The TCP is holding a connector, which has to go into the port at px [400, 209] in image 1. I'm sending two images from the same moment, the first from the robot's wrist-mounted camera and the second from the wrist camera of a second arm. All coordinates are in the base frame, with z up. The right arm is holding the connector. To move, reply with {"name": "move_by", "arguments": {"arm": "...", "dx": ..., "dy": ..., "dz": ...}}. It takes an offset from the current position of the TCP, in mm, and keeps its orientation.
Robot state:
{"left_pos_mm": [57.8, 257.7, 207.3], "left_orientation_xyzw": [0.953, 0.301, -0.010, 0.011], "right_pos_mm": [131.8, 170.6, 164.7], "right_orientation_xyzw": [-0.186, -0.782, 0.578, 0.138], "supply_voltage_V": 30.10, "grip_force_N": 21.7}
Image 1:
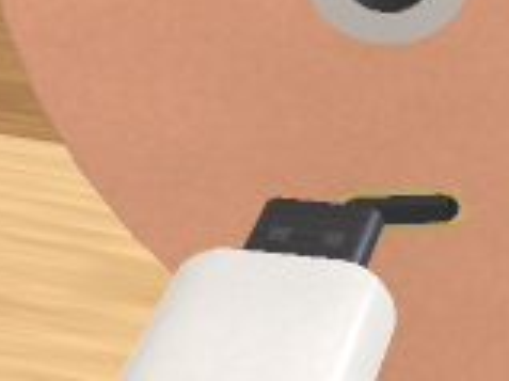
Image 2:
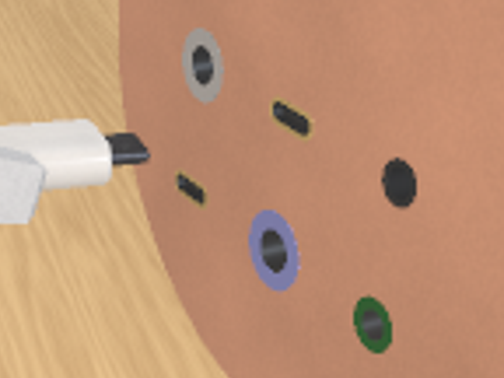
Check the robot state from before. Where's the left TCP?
[57.8, 257.7, 207.3]

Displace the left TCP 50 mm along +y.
{"name": "move_by", "arguments": {"arm": "left", "dx": 0.0, "dy": 50.0, "dz": 0.0}}
